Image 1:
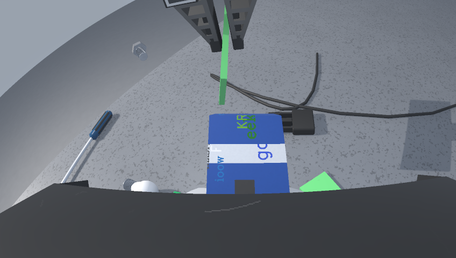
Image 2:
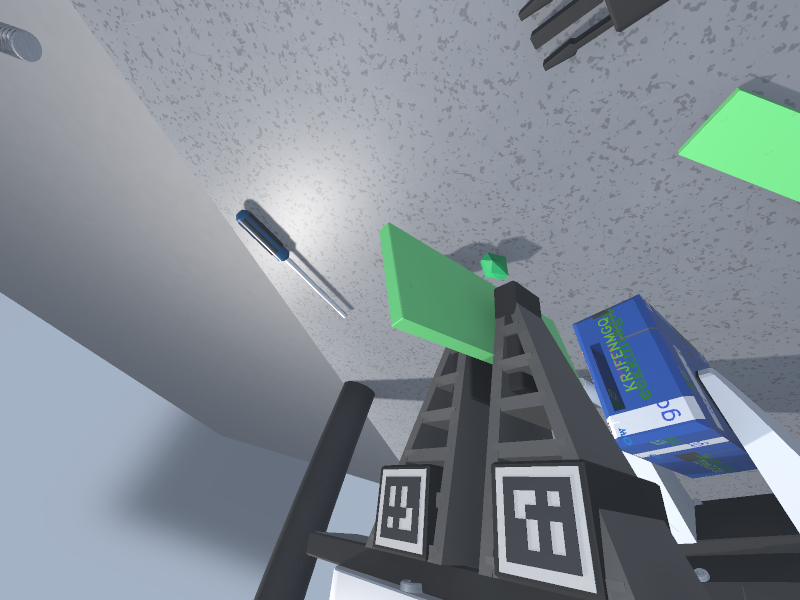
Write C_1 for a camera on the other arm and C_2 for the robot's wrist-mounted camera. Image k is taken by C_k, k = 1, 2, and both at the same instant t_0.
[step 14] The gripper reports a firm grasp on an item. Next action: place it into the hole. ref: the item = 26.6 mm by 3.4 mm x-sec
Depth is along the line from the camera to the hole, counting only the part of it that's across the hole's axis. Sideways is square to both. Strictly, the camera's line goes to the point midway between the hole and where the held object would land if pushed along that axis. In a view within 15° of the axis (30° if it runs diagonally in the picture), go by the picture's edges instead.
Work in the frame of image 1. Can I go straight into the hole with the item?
No. Tilt the item's tail end 6° to the far side, pivoting on its leading end. Roll it 3° clockwise, as seen from its tail end. Shift the item 2.1 mm right and 0.6 mm to the far side. Then guide it straight in.
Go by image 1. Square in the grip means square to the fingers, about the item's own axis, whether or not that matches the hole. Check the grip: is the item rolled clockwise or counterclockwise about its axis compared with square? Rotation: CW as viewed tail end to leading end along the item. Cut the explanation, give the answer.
Counterclockwise
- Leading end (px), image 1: (222, 93)
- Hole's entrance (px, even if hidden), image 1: (226, 139)
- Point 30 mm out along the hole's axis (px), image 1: (226, 90)
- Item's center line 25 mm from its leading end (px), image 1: (224, 57)
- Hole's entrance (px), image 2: (606, 375)
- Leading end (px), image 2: (563, 355)
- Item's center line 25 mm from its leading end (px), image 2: (525, 336)
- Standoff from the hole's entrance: 27.8 mm
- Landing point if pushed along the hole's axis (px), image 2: (601, 378)
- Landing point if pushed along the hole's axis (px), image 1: (221, 138)
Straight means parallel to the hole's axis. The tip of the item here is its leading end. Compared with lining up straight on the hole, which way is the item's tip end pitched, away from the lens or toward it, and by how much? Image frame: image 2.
Away from the lens, 6°
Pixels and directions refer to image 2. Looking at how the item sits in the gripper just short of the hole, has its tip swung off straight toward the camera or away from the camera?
Its tip has swung 6° away from the camera.
